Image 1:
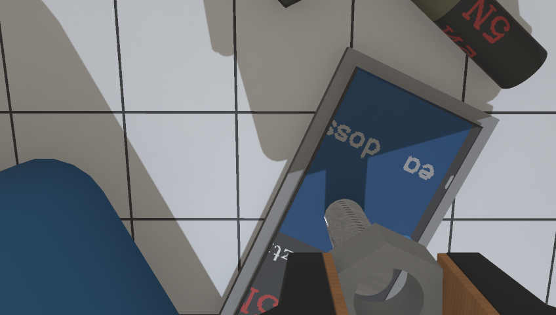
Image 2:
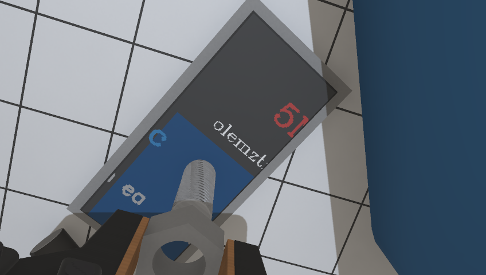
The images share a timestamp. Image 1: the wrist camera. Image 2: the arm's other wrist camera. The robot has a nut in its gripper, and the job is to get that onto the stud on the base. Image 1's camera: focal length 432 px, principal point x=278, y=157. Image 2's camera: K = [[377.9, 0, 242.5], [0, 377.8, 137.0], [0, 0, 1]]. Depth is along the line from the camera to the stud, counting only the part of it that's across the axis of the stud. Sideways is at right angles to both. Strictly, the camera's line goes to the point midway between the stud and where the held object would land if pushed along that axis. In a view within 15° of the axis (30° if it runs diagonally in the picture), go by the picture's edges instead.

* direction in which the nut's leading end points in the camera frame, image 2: [-0.03, -0.26, 0.96]
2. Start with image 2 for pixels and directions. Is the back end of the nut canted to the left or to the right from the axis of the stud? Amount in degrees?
0°
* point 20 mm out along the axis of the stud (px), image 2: x=181, y=259
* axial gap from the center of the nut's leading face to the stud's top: 7.0 mm
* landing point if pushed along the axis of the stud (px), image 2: x=186, y=228
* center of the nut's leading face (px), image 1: x=376, y=273
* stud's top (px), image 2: x=190, y=218
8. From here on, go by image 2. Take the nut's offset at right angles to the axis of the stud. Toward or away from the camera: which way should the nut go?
Toward the camera
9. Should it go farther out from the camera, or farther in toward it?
Farther in toward the camera, 3.3 mm.
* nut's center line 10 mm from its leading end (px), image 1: x=388, y=300
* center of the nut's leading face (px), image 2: x=184, y=242
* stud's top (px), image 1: x=367, y=272
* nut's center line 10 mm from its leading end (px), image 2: x=179, y=264
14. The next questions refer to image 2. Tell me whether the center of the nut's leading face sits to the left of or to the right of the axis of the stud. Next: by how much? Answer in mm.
left, 0.4 mm
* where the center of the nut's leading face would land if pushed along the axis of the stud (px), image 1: x=369, y=258
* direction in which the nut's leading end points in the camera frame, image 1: [0.00, -0.21, 0.98]
